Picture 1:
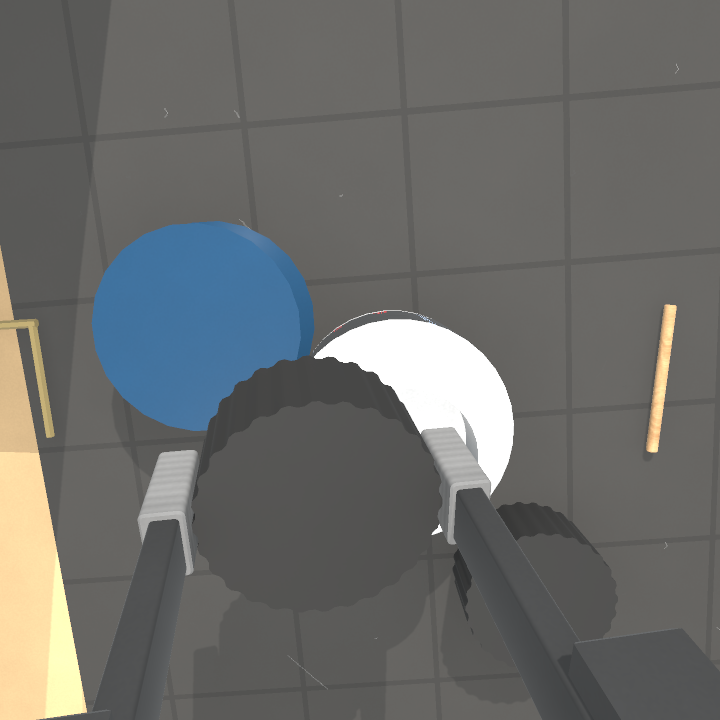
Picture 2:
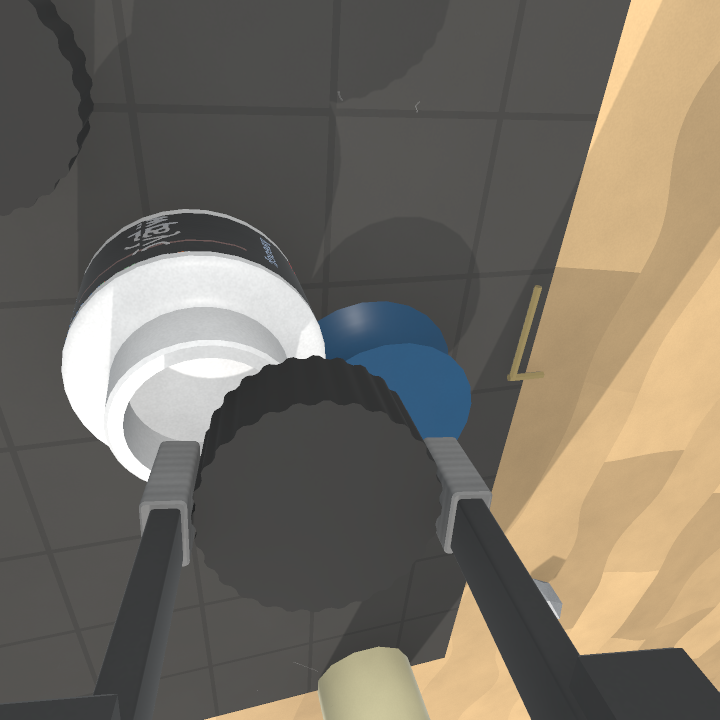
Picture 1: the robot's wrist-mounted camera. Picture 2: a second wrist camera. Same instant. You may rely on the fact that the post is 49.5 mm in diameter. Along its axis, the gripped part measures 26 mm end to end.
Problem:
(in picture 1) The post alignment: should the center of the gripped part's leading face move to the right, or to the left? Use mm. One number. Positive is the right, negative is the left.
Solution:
25.6
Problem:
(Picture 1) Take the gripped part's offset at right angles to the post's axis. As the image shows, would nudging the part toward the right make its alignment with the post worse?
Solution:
No
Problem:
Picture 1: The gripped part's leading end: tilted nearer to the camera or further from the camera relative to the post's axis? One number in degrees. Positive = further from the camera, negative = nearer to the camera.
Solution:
-12
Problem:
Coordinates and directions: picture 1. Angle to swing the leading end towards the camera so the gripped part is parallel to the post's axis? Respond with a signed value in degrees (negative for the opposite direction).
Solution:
-12
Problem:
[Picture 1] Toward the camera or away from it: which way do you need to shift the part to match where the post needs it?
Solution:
Away
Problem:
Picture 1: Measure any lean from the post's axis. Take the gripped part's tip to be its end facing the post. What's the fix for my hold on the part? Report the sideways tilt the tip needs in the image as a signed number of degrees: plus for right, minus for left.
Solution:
8°
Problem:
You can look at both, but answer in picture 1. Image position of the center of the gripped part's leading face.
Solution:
(311, 453)
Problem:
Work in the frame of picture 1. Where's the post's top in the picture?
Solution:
(405, 459)
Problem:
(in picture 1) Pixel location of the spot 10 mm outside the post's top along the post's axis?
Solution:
(409, 472)
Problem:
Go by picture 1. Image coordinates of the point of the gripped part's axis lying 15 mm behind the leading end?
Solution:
(316, 486)
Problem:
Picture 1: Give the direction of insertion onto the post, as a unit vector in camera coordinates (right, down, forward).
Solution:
[0.01, -0.18, 0.98]
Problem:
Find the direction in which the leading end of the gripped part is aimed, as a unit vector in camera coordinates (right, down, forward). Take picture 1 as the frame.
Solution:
[-0.14, -0.36, 0.92]
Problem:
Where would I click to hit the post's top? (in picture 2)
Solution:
(208, 424)
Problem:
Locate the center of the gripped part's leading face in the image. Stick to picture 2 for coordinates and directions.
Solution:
(311, 453)
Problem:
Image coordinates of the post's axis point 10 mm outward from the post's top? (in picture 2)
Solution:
(210, 450)
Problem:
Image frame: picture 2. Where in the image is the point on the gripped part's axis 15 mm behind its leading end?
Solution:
(316, 486)
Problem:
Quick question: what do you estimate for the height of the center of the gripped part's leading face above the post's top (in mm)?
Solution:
9.0
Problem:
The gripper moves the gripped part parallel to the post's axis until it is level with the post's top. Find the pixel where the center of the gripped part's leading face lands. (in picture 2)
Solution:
(304, 431)
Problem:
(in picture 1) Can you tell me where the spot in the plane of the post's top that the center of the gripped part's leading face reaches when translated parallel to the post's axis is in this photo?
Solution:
(313, 442)
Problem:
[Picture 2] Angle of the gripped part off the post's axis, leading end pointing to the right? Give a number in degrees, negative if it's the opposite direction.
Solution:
6
